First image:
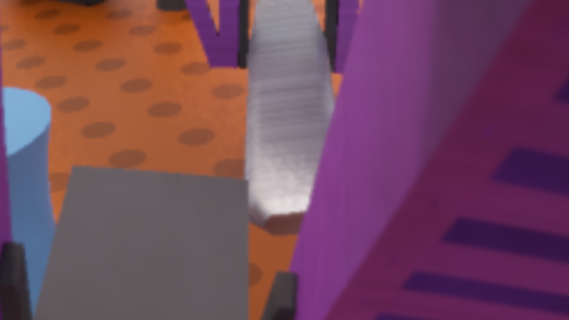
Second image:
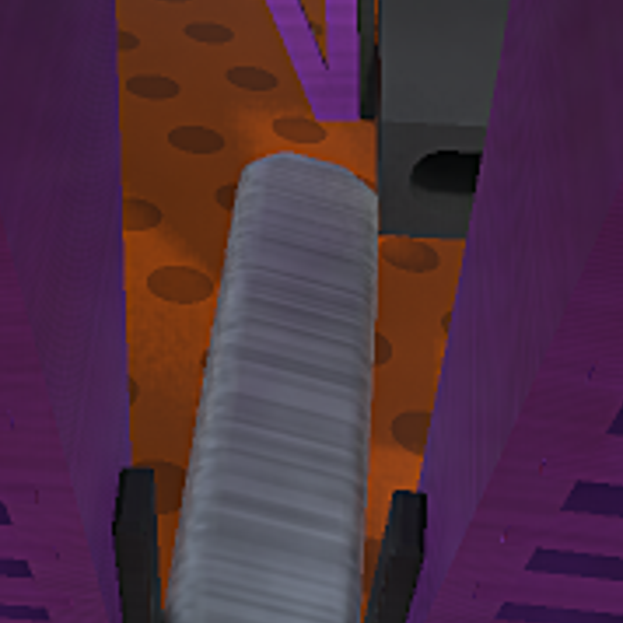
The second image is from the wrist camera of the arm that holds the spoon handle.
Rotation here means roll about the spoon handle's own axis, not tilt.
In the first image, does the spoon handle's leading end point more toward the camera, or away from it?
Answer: Toward
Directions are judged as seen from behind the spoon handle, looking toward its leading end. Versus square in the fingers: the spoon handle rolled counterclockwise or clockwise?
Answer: Clockwise
